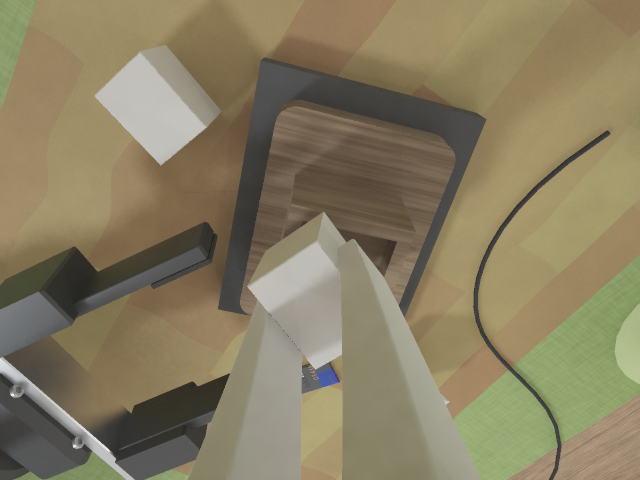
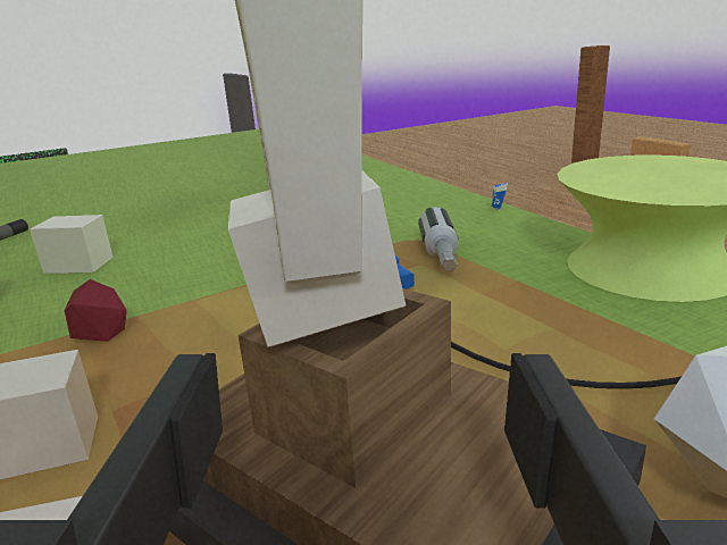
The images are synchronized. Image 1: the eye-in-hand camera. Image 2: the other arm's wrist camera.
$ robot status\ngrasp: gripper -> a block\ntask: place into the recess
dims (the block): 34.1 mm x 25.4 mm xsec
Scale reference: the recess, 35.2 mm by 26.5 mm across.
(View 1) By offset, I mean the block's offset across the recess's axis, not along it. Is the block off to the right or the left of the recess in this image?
The left
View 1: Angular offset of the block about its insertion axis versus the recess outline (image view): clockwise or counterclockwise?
clockwise
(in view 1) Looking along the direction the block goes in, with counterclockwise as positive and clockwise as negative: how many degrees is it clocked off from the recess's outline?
-40°
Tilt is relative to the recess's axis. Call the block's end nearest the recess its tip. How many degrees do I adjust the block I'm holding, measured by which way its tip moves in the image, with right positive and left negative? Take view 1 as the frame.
-4°
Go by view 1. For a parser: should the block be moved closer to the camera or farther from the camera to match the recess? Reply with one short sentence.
It should be moved farther from the camera.
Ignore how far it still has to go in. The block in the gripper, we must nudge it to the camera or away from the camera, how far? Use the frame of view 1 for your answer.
Away from the camera, 2 mm.
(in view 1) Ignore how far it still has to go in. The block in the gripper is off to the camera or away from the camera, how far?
To the camera, 2 mm.
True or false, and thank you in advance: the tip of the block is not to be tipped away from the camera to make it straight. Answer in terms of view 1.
True
